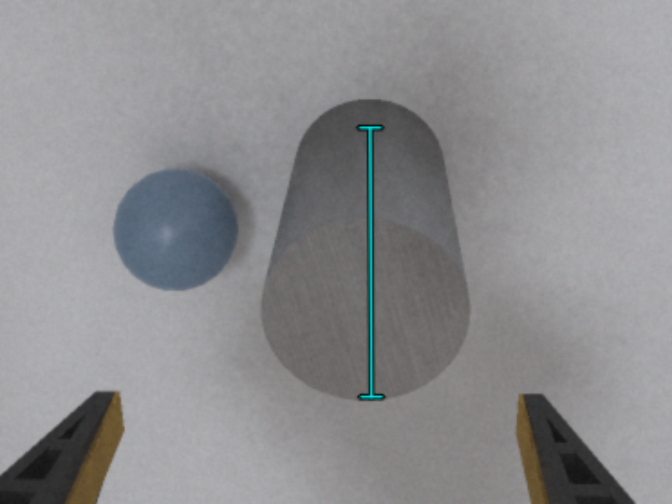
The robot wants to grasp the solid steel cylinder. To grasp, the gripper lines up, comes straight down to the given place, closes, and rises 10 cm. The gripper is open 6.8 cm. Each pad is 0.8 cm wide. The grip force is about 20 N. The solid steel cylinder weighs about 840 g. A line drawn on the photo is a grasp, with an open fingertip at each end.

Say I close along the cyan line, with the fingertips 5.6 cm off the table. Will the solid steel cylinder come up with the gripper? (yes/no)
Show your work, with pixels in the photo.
Open fingertips: [370, 127] and [371, 396]
Way in: clear.
The fingers overlap it by 2.2 cm from their tips.
Width at the pads: 4.2 cm
Once gripped, the pads press on it head-on.
Weight: about 840 g
Center of mass: [367, 230], 0.1 cm horizontally from the middle of where it's gripped
The pads can hold that.
Answer: yes
